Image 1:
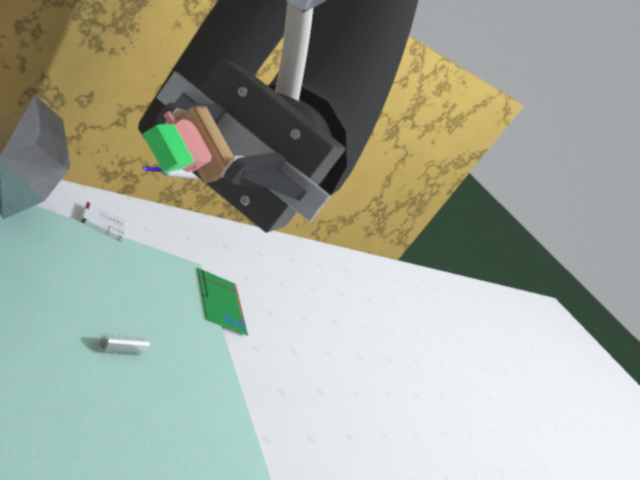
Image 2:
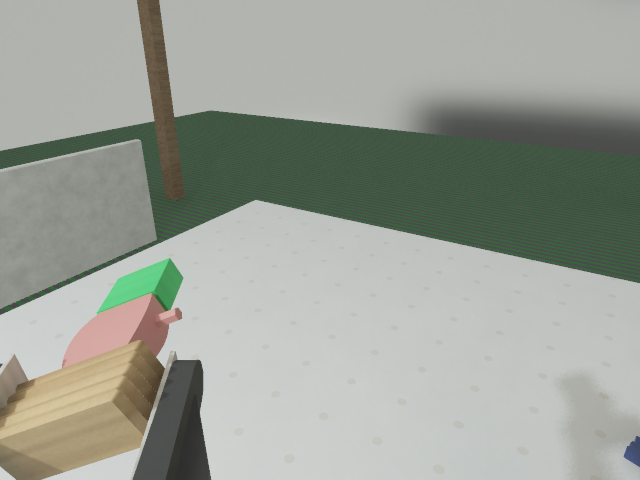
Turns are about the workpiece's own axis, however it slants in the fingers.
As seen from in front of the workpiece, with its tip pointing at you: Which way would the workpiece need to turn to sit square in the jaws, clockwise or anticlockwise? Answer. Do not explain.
anticlockwise
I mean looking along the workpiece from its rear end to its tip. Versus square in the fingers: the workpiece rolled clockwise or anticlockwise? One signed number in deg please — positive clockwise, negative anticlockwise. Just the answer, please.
-23
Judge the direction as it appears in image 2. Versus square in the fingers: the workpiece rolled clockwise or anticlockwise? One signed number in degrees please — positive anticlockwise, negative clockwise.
+23
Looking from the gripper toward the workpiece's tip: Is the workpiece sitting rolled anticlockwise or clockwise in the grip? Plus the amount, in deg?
anticlockwise, 23 degrees
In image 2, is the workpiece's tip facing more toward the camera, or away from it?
away
